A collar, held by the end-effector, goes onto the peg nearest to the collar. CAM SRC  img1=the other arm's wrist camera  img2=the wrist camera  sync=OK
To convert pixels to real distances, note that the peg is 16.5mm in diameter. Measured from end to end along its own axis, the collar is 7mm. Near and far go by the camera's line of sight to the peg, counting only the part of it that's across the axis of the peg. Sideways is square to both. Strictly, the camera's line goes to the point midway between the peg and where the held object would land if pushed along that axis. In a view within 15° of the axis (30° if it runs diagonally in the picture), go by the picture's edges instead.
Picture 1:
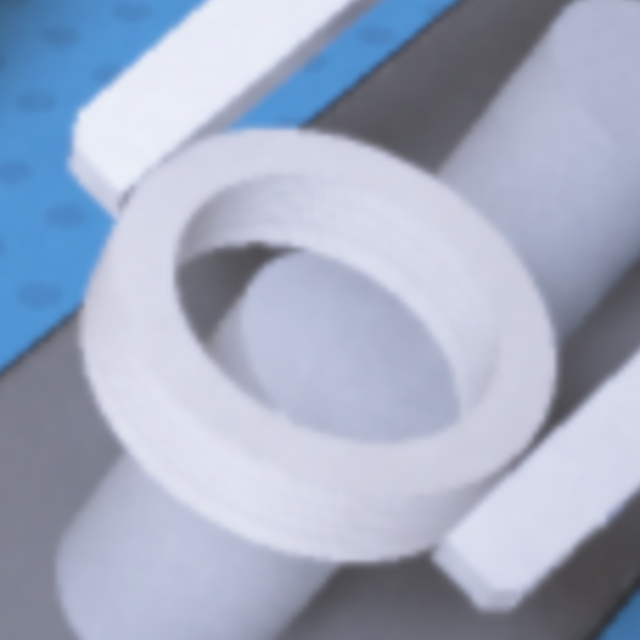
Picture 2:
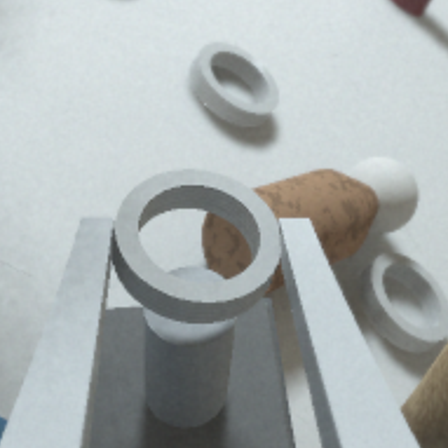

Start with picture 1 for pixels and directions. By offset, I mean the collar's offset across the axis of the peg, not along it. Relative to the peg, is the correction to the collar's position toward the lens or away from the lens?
Away from the lens
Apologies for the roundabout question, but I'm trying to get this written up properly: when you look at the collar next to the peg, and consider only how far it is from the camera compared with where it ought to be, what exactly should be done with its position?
Move it farther from the camera
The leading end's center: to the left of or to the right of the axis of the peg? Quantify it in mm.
left, 1.9 mm
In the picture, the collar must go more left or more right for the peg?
More right
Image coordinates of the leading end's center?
x=302, y=372
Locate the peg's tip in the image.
x=355, y=352
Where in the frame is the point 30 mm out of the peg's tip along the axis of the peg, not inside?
x=576, y=77
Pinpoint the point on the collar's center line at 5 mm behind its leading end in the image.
x=328, y=321
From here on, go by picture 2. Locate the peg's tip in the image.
x=191, y=305
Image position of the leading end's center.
x=193, y=255
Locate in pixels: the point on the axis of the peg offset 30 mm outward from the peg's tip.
x=197, y=197
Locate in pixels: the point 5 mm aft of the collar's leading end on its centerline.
x=198, y=237
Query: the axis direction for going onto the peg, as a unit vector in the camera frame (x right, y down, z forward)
[-0.11, 0.68, 0.73]
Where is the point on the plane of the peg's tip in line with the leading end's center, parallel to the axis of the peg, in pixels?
x=193, y=266
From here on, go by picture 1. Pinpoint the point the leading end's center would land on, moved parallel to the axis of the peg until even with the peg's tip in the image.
x=277, y=404
